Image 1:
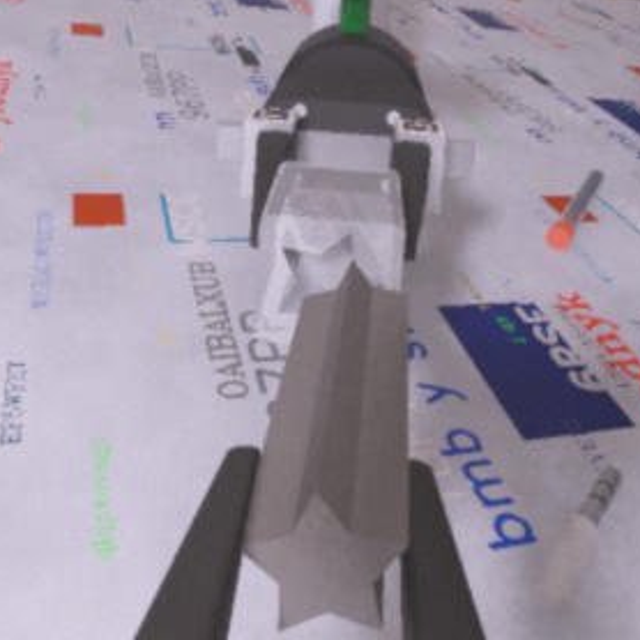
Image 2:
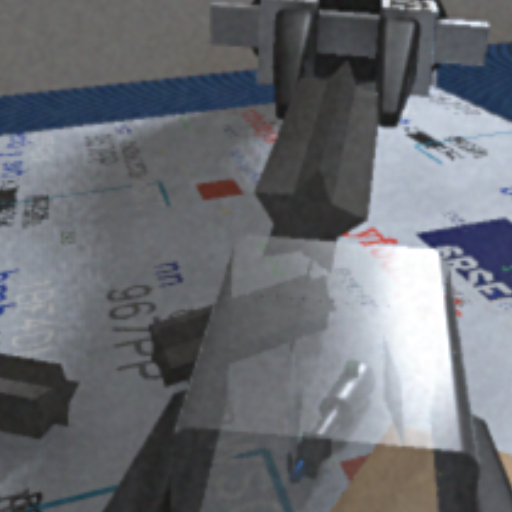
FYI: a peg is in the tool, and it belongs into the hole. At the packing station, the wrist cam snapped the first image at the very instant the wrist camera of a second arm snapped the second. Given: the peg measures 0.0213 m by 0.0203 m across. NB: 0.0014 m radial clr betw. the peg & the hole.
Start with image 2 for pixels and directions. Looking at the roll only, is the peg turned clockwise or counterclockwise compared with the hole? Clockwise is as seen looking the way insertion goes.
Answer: counterclockwise

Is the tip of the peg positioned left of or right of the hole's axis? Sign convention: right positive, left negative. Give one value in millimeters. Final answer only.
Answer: -7

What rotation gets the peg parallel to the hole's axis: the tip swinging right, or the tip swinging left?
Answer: right

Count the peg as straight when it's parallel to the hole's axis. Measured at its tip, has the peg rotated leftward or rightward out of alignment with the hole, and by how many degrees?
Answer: Leftward, 3°

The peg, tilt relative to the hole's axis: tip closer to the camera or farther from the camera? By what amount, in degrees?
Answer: 0°

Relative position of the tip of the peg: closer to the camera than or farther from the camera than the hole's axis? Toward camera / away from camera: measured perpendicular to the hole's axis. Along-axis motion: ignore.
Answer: closer

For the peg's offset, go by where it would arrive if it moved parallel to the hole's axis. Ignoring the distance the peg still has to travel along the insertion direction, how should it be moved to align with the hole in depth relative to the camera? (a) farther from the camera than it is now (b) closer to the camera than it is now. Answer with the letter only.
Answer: a
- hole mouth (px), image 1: (328, 284)
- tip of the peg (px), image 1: (356, 310)
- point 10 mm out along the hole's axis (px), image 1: (325, 305)
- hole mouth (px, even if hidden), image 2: (334, 331)
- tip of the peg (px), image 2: (306, 223)
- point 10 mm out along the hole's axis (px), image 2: (337, 294)
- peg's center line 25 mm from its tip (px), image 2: (321, 165)
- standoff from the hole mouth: 22 mm
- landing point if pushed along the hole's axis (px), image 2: (295, 294)
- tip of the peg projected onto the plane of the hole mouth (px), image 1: (358, 262)
